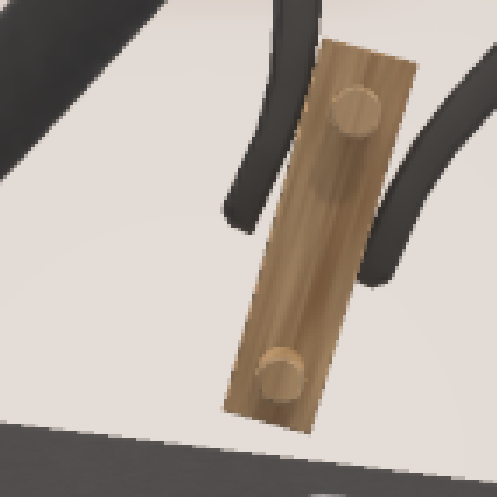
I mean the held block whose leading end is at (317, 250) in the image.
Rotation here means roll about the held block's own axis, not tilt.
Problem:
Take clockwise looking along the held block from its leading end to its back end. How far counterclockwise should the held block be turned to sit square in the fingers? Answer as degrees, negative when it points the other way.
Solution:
-8
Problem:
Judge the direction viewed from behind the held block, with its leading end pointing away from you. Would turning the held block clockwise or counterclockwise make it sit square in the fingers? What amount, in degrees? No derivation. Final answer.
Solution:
counterclockwise, 8°
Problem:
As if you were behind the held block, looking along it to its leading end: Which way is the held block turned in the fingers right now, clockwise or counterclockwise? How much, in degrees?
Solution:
clockwise, 8°
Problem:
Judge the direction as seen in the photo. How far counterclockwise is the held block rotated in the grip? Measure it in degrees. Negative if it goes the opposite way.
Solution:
8
